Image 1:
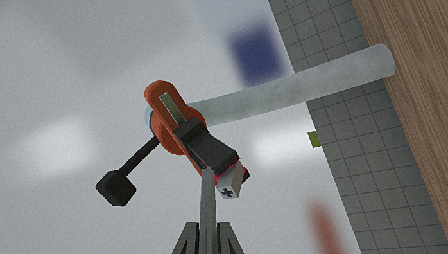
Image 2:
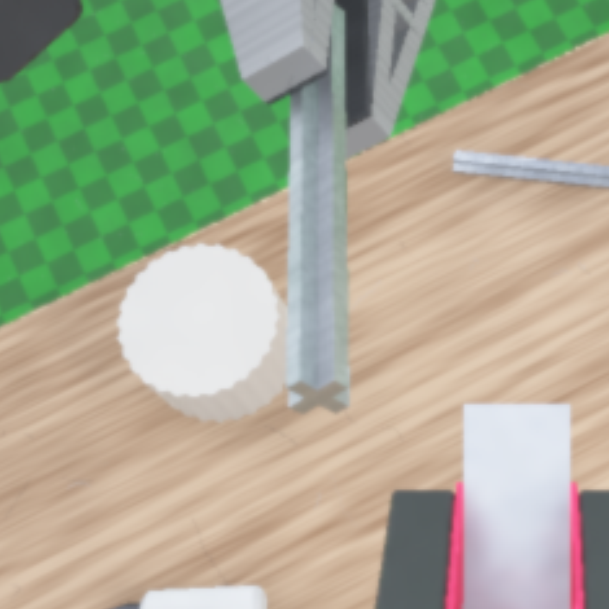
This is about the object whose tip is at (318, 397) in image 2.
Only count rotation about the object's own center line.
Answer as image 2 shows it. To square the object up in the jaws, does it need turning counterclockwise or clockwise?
Clockwise
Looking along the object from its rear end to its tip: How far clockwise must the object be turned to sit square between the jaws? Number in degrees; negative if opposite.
-9
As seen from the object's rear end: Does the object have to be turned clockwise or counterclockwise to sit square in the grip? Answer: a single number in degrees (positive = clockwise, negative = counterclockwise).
-9
